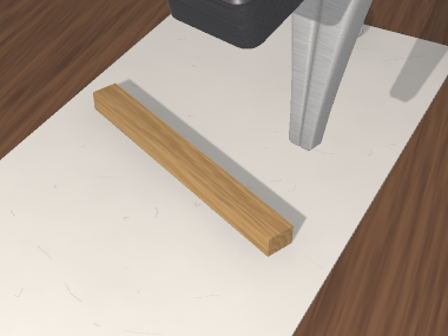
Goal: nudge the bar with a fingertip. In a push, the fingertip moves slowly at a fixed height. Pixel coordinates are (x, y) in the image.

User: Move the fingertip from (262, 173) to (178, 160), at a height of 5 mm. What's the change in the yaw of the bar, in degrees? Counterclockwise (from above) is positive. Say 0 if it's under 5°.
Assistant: 0
